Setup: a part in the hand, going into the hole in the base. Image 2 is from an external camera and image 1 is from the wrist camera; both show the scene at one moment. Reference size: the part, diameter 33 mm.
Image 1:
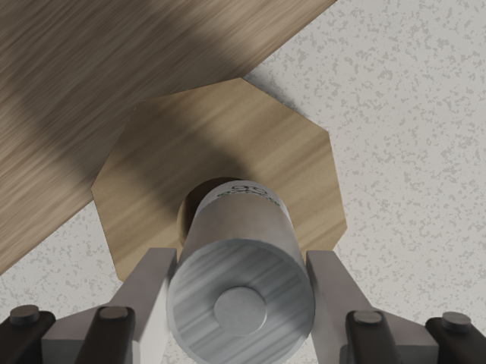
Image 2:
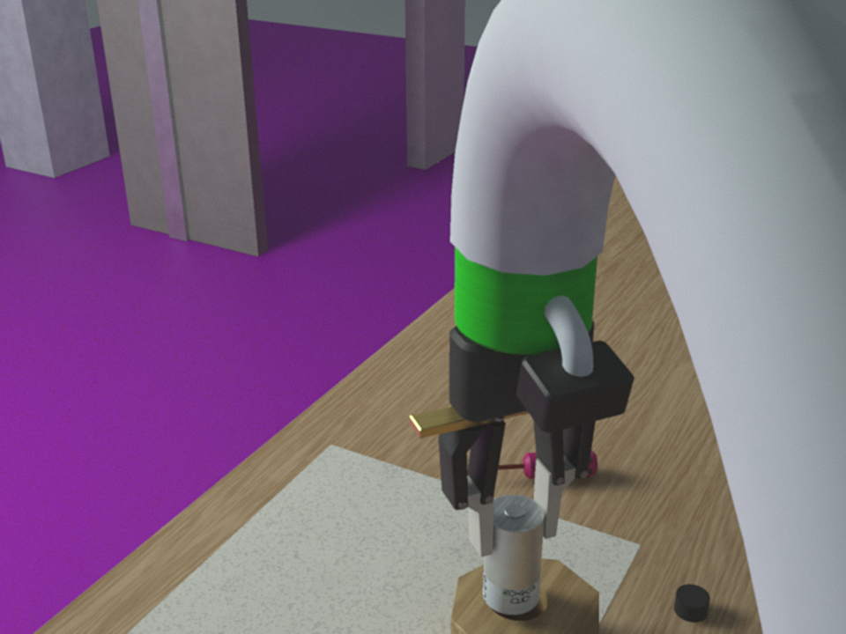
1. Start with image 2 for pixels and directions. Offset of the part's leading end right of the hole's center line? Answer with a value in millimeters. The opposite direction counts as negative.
-4

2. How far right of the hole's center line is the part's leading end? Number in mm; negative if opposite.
-4
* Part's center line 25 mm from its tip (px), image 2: (512, 562)
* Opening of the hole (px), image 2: (517, 598)
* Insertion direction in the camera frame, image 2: [0.01, 0.88, 0.47]
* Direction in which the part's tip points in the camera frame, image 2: [0.01, 0.88, 0.47]
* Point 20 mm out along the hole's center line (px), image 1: (224, 244)
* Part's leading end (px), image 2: (511, 594)
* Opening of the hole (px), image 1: (226, 226)
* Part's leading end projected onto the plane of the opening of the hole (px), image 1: (242, 221)

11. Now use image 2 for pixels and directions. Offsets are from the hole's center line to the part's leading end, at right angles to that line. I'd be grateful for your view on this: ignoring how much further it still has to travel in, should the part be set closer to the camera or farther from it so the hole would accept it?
farther

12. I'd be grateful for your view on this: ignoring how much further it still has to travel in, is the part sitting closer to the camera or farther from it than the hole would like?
closer
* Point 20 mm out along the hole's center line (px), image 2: (518, 573)
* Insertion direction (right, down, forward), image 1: [0.00, -0.21, 0.98]
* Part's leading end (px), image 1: (242, 227)
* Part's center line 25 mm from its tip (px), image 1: (241, 252)
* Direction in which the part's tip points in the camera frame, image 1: [0.00, -0.21, 0.98]
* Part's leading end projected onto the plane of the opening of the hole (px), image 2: (510, 603)

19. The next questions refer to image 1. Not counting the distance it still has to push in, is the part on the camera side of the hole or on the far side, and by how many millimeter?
On the camera side, 2 mm.

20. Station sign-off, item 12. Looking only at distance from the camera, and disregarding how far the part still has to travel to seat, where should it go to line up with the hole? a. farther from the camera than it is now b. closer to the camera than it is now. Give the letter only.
a
